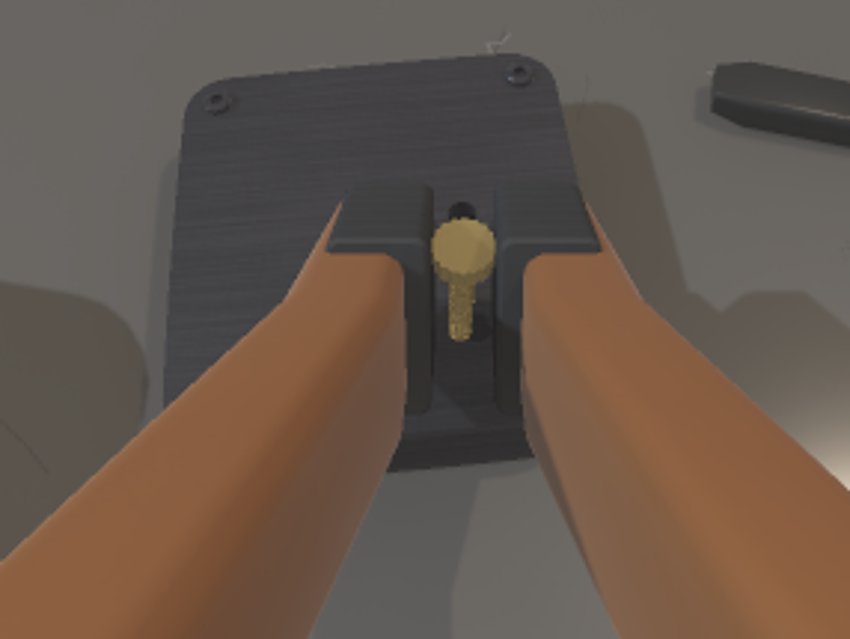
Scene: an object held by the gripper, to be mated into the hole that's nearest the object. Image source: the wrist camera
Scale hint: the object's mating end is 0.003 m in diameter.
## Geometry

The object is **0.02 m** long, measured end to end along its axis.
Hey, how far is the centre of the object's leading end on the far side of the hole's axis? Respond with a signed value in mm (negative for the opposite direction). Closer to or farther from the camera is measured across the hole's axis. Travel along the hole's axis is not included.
-1.4
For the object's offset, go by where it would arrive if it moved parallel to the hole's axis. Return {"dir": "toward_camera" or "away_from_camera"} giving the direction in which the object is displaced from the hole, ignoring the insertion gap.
{"dir": "toward_camera"}
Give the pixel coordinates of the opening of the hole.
x=477, y=327
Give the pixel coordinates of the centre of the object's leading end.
x=459, y=331
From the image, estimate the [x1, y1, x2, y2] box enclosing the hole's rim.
[461, 313, 493, 341]
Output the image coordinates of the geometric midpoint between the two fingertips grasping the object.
x=463, y=262
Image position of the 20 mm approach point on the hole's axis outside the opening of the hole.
x=479, y=244
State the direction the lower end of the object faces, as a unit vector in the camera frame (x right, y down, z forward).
[-0.03, 0.57, 0.82]
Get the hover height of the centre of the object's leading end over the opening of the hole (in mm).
1.6 mm
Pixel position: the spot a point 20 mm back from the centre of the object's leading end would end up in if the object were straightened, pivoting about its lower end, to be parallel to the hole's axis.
x=458, y=247
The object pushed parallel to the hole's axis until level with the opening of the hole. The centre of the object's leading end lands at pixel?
x=459, y=336
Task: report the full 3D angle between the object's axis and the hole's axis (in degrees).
2°
